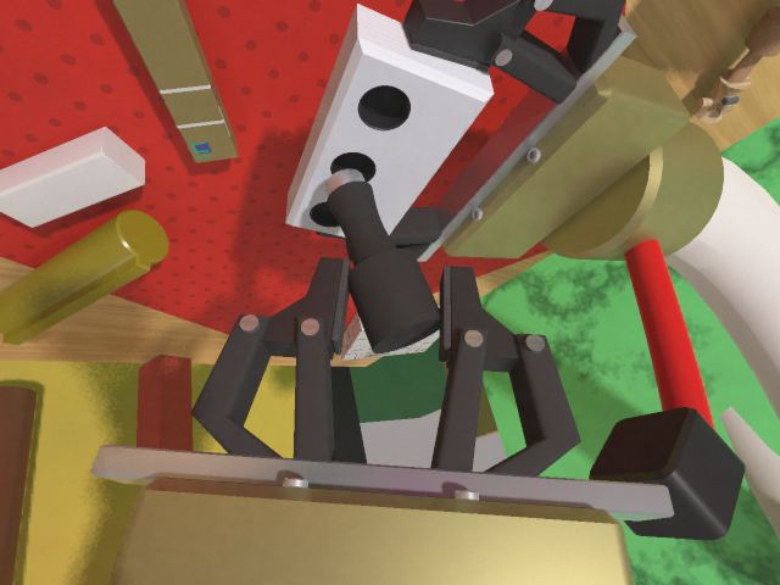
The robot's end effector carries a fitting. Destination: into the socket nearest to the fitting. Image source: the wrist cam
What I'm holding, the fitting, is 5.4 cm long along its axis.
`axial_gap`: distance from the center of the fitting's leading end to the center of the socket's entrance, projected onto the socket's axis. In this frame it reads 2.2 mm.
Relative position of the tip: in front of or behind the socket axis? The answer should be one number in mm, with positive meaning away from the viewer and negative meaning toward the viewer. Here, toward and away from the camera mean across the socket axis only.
3.1

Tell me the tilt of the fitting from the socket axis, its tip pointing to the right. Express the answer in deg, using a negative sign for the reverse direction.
-19

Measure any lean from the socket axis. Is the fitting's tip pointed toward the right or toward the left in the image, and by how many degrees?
Toward the left, 19°

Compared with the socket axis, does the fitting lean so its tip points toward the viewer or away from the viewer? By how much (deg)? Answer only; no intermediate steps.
Toward, 6 deg

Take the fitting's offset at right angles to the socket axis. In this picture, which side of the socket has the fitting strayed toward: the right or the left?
It has strayed toward the left.
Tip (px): (343, 181)
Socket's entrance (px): (353, 169)
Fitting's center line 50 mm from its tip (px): (403, 324)
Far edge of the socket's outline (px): (353, 184)
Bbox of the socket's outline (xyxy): [331, 153, 374, 184]
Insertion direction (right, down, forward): [-0.05, -0.88, 0.48]
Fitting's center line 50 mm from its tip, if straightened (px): (343, 327)
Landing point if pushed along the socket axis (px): (343, 176)
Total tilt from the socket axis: 20 deg
